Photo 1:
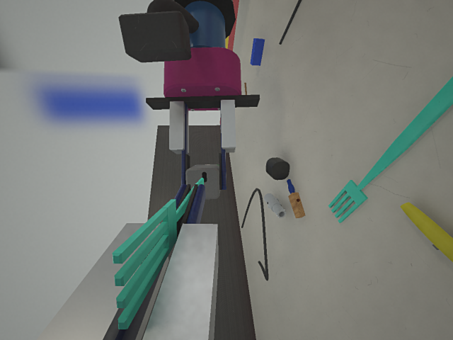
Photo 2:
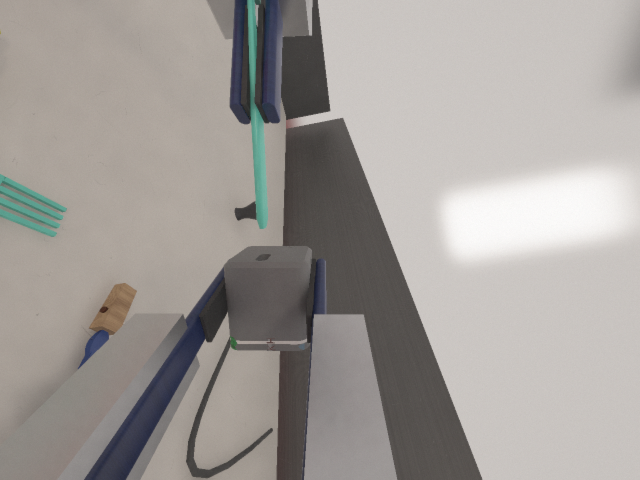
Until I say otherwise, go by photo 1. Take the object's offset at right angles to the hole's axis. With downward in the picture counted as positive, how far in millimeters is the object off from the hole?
+2 mm
